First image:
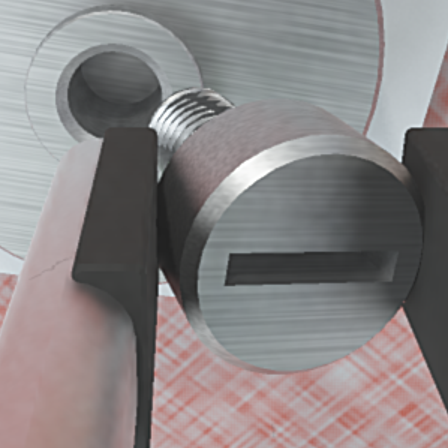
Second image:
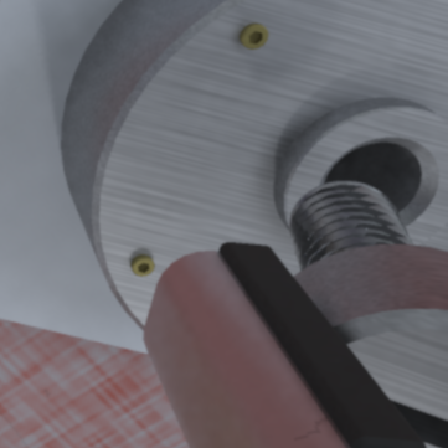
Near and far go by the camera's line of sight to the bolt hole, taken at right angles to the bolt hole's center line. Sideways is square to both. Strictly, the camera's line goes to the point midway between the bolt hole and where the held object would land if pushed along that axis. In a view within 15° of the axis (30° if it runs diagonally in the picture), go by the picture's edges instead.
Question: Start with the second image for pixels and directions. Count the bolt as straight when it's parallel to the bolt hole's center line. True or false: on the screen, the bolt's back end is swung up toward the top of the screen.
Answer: False
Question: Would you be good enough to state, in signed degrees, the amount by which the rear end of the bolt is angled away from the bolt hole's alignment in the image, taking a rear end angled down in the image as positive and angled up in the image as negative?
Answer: +11°
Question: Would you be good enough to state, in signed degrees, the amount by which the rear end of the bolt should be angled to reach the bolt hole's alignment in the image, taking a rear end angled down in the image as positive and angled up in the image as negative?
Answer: -11°
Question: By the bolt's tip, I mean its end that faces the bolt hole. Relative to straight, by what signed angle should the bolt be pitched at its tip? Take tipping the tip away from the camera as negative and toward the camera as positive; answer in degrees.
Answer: +12°
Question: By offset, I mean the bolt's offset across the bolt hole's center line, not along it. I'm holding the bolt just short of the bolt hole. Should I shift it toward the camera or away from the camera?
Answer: I should shift it away from the camera.
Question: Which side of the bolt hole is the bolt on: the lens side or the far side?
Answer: the lens side
